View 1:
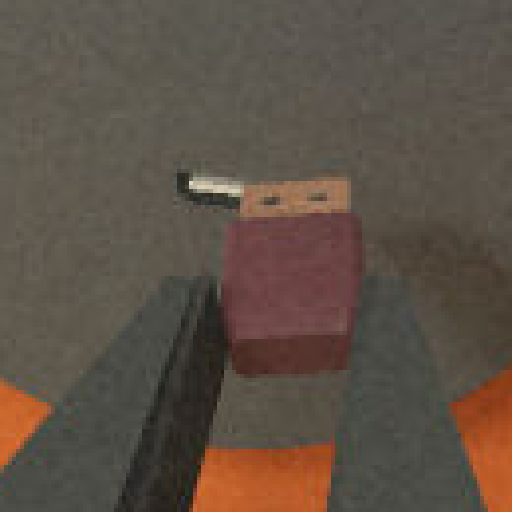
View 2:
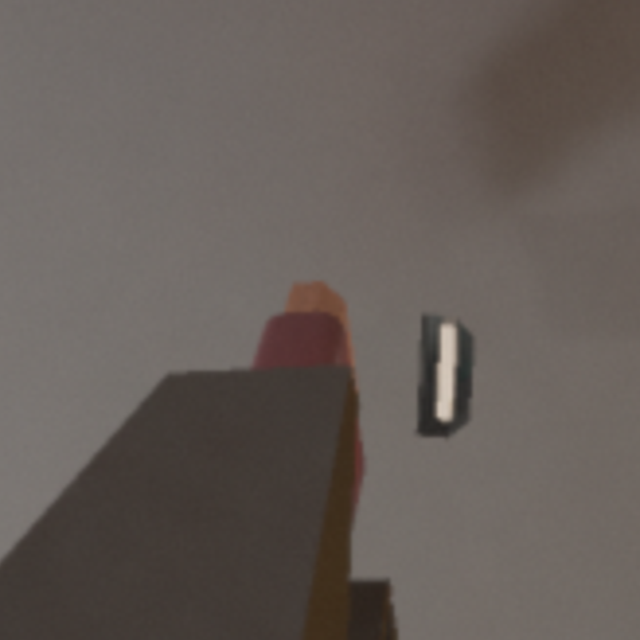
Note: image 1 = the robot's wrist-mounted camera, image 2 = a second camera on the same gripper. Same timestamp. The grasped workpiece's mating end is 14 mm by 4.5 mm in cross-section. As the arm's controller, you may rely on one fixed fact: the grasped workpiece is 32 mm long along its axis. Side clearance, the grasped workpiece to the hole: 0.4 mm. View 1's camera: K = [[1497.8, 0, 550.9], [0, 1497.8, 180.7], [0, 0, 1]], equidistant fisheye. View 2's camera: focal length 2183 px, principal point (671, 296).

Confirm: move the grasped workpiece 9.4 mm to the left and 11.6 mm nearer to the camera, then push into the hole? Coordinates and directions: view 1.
Not yet. That move goes the wrong way. Swing the grasped workpiece's back end 5.7° to the left, pivoting on its tip. Roll it 8.9° clockwise, as seen from its back end. Shift the grasped workpiece 9.4 mm to the left and 11.6 mm further from the camera. Then guide it straight in.
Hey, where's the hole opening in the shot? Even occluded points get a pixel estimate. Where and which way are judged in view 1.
(226, 193)
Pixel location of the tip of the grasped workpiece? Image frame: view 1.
(296, 194)
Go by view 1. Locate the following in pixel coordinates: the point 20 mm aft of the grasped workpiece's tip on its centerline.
(294, 290)
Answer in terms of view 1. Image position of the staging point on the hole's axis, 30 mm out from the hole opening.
(192, 327)
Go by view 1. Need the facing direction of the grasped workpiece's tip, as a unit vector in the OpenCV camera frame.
[-0.12, -0.58, 0.81]
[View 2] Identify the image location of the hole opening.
(445, 377)
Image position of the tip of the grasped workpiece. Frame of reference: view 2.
(328, 348)
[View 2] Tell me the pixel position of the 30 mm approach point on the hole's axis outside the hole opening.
(416, 575)
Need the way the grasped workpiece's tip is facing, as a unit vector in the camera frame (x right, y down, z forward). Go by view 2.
[-0.02, -0.46, 0.89]
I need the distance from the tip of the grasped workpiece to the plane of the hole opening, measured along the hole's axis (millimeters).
12.3
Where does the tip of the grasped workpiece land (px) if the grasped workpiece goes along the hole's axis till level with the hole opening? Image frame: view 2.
(345, 276)
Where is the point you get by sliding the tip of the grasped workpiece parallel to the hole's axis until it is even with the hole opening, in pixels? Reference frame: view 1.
(306, 143)
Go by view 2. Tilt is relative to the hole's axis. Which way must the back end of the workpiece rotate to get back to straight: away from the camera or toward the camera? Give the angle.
Away from the camera, 5.7°
